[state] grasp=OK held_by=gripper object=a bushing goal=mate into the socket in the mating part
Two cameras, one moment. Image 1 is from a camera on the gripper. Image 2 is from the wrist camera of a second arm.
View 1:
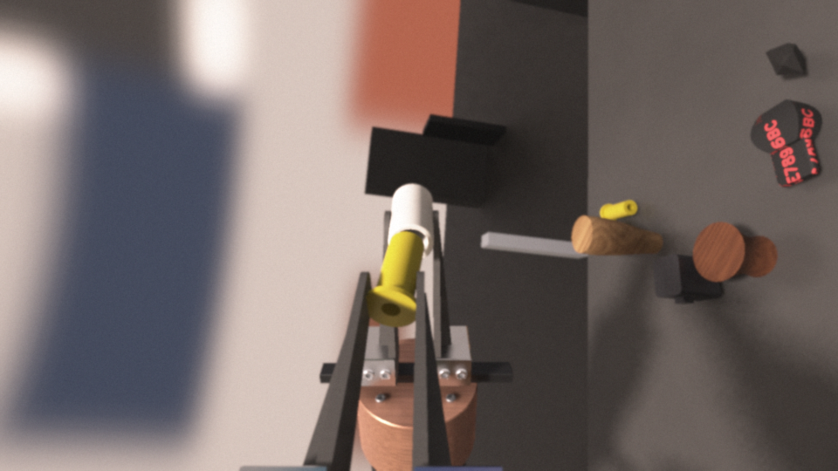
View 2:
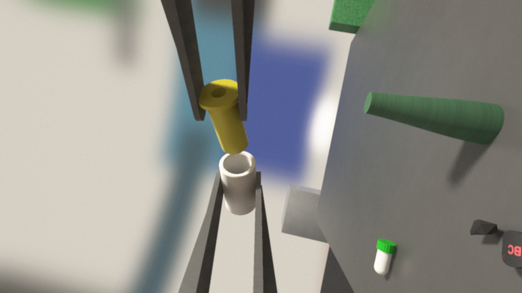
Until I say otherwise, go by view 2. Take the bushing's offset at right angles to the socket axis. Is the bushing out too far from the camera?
Yes
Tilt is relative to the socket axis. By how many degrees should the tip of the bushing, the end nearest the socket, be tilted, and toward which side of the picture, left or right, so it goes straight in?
8° to the left
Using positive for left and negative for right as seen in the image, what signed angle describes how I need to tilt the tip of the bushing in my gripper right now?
8°
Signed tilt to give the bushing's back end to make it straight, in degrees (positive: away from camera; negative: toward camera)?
+4°
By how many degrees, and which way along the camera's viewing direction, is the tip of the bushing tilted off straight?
4° away from the camera
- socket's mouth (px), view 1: (411, 244)
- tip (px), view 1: (407, 245)
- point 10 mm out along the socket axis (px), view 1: (410, 259)
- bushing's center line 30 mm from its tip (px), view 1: (391, 306)
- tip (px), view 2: (235, 143)
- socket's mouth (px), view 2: (237, 162)
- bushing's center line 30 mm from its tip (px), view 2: (219, 95)
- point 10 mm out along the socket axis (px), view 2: (236, 148)
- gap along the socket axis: 8.0 mm
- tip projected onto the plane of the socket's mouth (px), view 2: (236, 155)
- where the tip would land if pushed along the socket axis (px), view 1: (407, 233)
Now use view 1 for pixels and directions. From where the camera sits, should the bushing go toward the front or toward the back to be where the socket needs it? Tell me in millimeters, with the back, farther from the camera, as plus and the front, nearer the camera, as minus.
+5.2 mm
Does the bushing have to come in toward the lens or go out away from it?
out
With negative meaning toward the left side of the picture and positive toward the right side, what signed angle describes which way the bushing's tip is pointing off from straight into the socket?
+7°
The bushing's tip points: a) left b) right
b
